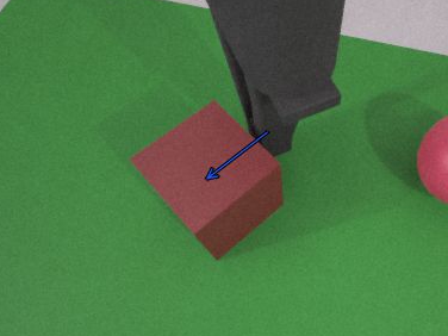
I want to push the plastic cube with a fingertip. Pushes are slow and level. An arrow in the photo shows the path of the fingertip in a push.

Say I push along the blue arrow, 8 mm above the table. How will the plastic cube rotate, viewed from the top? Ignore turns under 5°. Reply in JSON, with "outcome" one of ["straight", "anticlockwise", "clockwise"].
{"outcome": "anticlockwise"}
